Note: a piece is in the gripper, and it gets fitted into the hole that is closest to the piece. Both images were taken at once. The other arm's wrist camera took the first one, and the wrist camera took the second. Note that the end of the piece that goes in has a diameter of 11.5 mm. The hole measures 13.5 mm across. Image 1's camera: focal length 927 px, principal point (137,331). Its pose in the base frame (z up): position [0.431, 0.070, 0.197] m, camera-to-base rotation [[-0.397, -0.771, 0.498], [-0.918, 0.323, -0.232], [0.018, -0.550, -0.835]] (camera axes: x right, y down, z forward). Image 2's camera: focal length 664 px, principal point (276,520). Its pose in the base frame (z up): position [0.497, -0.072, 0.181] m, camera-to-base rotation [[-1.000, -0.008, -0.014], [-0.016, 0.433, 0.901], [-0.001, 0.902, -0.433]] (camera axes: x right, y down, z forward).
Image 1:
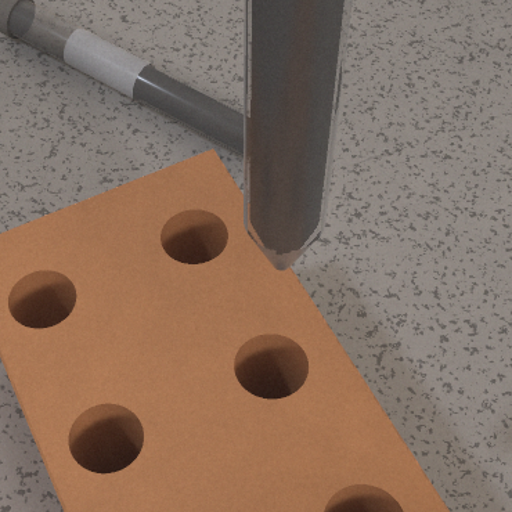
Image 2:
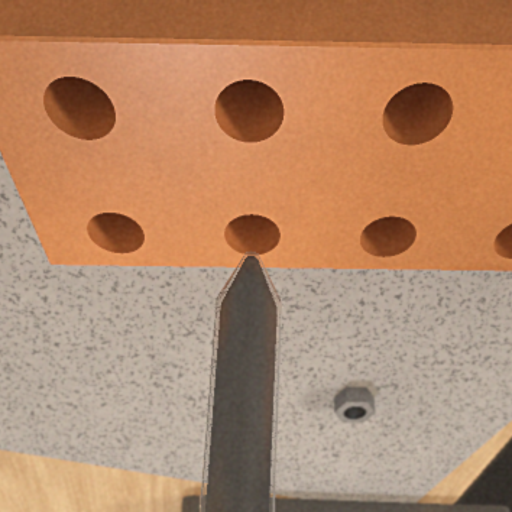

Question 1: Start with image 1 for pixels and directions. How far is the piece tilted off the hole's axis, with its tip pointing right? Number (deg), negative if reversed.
0.5
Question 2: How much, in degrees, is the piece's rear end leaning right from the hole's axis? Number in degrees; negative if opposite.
-0.5
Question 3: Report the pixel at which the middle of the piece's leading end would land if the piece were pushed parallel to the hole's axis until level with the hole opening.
(273,370)
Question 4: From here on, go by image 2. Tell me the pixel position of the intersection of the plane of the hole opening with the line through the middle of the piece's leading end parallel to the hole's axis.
(254,113)
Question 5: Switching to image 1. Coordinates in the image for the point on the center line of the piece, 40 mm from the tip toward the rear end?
(294,52)
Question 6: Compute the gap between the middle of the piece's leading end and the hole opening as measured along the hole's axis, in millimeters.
34.2 mm
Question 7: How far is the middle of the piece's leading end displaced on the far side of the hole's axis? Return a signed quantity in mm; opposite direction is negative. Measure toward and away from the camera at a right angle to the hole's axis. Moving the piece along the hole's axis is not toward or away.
-0.9
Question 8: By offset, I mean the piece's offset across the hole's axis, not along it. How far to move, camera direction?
0.9 mm away from the camera.
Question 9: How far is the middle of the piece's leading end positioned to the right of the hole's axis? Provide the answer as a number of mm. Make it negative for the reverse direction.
0.5
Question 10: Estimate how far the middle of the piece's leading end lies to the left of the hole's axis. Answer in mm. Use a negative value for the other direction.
-0.5
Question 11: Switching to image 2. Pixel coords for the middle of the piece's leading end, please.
(251,257)
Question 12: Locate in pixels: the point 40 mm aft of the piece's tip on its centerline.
(240,462)
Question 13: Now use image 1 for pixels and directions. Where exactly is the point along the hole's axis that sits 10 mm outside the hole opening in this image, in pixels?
(273,338)
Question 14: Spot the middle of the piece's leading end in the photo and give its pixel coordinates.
(281,262)
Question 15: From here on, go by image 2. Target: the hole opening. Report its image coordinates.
(249,112)
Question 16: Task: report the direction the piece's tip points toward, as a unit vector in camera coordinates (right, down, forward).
[0.03, -0.94, 0.33]
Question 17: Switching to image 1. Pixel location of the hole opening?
(271,365)
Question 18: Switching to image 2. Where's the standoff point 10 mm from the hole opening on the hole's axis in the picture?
(248,152)
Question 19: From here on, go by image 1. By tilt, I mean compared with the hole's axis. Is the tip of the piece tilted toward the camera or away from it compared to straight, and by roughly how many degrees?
Toward the camera, 1.8°
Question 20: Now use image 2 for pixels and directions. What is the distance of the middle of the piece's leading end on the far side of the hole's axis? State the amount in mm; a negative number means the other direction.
0.0
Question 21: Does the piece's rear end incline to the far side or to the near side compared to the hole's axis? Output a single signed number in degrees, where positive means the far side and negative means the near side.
-0.5
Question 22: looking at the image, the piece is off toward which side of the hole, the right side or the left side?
the right side
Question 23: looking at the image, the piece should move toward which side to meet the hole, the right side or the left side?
the left side
